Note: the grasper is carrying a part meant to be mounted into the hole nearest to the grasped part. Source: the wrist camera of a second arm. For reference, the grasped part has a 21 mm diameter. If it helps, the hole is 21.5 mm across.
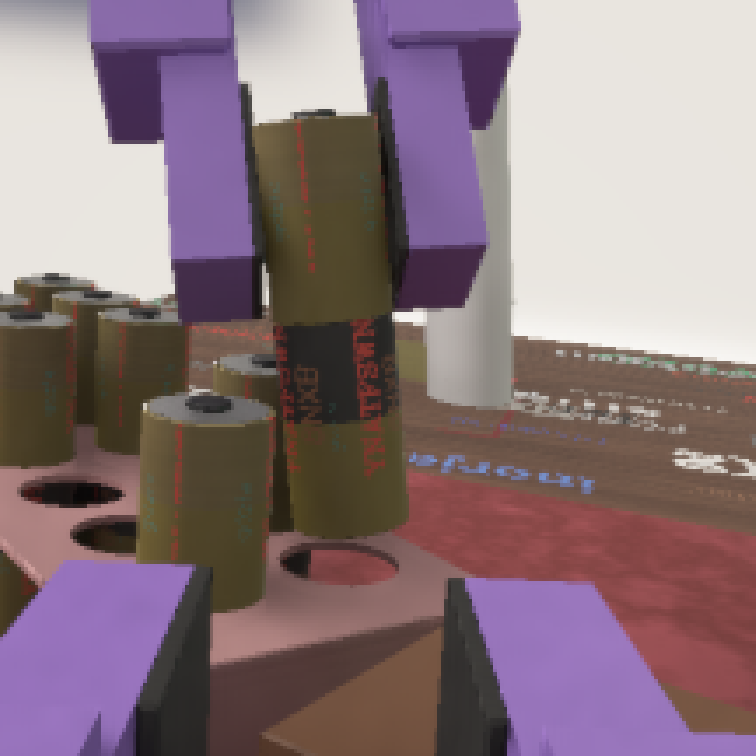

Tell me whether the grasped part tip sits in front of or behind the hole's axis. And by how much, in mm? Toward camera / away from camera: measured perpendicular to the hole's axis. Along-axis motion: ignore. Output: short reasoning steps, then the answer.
Tip at (352,521), hole at (339,561)
Gap along the axis ≈ 6.3 mm
Pushed straight in, it lands at (349,553)
Its miss has a component of 9.0 px away from the viewer
Scale that way ≈ 1.99 px/mm
Offset = 9.0 / 1.99 = 4.5 mm
Answer: Behind, 4.5 mm
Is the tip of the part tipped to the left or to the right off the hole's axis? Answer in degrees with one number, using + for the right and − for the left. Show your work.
Tip at (352,521)
50 mm back along its center line: (325,240)
If it were straight, that would be at (375,240)
The difference has a component of 49.7 px to the left
At about 5.91 px/mm, that's 49.7 / 5.91 = 8.4 mm
Its top leans asin(8.4 / 50) = 10° that way, so its tip points to the right
Answer: +10
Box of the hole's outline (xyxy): [279, 540, 399, 585]
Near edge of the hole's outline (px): (337,584)
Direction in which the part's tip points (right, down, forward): [0.09, 0.97, 0.23]
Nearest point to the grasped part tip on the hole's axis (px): (341,528)
